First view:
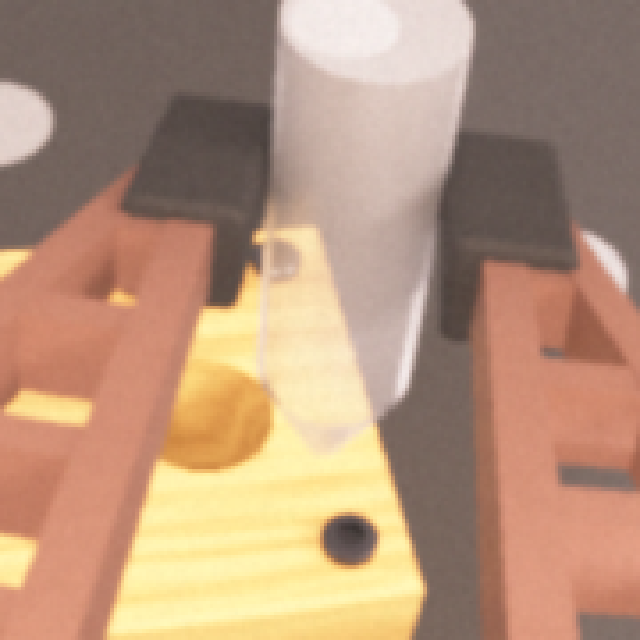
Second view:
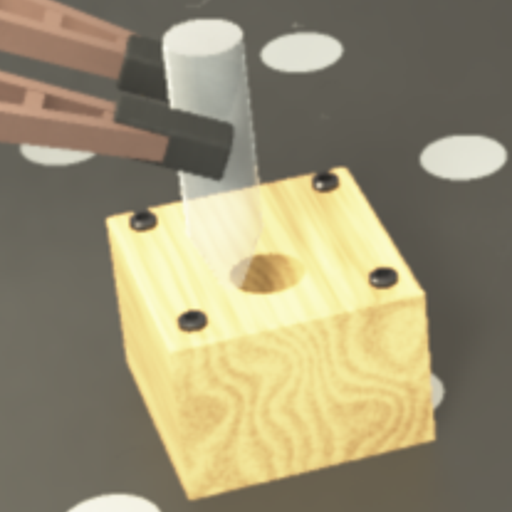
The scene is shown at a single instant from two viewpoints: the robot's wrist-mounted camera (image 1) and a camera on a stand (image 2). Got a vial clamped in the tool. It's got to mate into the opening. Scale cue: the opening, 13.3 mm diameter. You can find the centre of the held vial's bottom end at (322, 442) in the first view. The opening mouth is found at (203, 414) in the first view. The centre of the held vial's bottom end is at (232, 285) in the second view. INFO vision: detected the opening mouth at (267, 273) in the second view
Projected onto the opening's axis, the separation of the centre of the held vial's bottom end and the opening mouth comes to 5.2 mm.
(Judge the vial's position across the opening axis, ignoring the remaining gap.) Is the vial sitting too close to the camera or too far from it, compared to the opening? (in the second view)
Too close
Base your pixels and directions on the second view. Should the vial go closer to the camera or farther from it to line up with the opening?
Farther
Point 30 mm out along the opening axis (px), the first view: (213, 188)
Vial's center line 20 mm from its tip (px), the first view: (341, 296)
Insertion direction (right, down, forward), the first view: [-0.12, 0.76, 0.63]
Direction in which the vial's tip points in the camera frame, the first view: [-0.11, 0.76, 0.64]
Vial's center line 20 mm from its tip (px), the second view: (219, 184)
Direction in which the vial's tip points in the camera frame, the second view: [0.02, 0.83, 0.55]
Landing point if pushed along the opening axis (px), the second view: (235, 311)
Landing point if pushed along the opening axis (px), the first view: (318, 475)
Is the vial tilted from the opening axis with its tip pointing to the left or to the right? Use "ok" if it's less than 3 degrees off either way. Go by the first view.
ok
